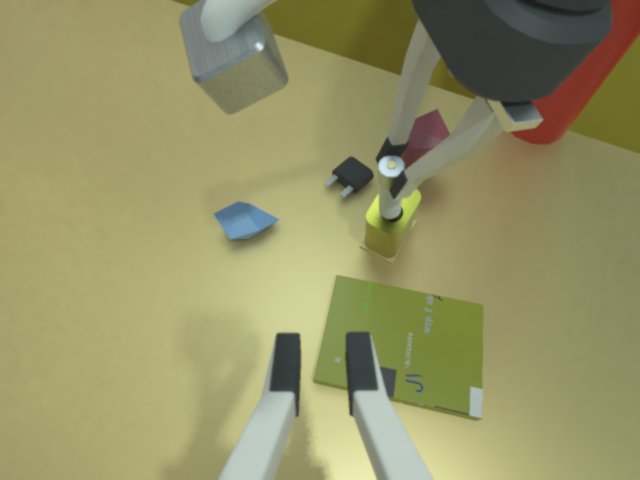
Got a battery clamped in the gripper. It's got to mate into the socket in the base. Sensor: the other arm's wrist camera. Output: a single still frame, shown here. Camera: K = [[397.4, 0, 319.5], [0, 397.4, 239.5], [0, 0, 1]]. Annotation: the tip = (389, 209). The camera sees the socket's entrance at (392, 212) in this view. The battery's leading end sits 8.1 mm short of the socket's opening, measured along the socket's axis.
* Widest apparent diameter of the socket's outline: 22 px
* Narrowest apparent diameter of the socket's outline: 20 px
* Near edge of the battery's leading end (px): (387, 218)
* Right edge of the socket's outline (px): (403, 213)
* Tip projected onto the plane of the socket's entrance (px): (389, 213)

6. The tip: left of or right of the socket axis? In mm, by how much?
2.4 mm left

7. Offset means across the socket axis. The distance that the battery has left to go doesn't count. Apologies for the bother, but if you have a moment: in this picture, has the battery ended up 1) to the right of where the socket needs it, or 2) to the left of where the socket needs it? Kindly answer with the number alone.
2

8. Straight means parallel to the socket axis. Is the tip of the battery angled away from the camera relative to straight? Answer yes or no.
no

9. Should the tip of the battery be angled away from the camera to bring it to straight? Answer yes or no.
yes

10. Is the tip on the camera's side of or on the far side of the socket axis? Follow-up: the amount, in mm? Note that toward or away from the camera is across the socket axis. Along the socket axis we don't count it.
1.4 mm to the camera's side

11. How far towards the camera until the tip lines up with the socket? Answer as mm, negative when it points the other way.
-1.4

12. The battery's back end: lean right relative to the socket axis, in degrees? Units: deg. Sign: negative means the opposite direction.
-4

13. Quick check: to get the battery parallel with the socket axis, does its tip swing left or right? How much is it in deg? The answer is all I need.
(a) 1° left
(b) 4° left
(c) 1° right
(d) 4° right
b
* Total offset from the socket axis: 2.8 mm
